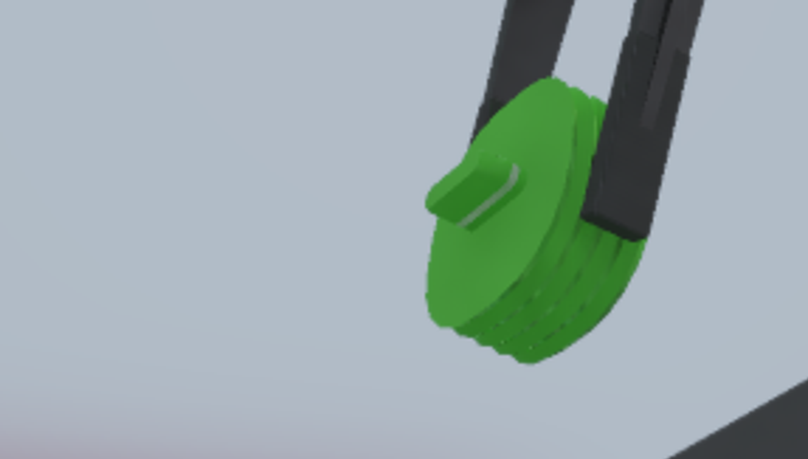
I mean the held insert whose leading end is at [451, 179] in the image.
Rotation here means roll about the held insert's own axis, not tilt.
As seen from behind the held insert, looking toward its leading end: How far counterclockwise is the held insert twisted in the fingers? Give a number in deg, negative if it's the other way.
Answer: -17
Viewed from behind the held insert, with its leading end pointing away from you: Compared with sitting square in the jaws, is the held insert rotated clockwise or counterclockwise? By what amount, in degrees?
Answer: 17° clockwise
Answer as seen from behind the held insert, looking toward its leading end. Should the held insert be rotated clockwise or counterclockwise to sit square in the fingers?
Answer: counterclockwise
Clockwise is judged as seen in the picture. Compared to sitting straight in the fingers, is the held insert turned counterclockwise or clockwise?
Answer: counterclockwise
